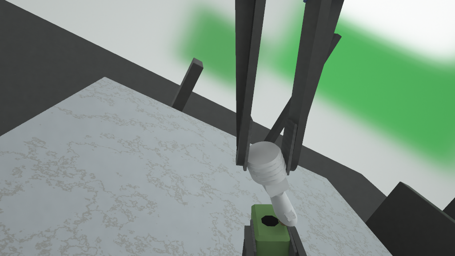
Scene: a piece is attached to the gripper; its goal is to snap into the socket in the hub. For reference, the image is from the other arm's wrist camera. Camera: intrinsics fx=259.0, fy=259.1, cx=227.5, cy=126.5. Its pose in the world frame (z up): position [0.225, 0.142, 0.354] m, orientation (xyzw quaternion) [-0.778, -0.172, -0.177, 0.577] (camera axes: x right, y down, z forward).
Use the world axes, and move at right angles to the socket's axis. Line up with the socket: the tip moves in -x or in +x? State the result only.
-x
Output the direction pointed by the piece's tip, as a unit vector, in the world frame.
[0.76, 0.09, -0.64]
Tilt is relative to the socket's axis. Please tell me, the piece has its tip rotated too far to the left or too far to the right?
Too far to the right.
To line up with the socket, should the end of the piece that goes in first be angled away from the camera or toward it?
toward
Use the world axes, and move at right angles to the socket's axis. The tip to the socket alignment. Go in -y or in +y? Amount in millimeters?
2.4 mm +y
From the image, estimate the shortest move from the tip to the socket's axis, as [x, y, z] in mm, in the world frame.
[-9.1, 2.4, -4.8]
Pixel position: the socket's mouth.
(269, 220)
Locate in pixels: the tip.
(287, 219)
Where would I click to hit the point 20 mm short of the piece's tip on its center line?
(277, 193)
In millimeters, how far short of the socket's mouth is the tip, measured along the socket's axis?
2.9 mm
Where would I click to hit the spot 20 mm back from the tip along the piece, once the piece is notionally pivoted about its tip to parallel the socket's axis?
(290, 190)
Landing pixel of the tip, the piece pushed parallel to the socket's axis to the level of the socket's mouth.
(287, 223)
